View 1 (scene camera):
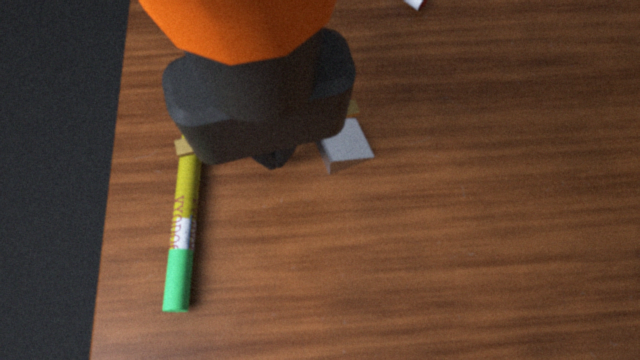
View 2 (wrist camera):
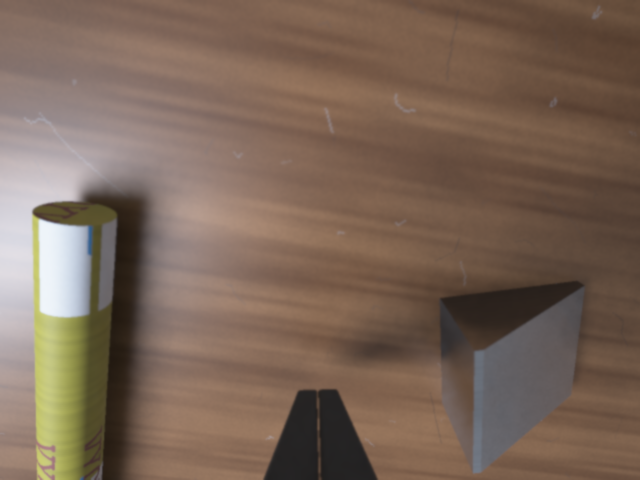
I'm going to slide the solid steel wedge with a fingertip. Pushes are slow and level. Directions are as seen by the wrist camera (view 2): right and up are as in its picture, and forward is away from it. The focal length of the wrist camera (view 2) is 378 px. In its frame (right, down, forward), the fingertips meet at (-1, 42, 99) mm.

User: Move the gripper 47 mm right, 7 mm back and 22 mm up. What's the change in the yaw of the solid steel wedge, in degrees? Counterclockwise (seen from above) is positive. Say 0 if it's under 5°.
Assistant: -41

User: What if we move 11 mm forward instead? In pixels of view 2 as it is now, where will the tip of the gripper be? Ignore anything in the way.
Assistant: (318, 383)

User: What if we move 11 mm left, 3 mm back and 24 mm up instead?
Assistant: (275, 308)

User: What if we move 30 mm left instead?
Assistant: (204, 399)

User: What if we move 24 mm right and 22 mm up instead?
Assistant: (410, 316)

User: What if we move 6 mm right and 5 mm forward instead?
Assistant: (339, 391)
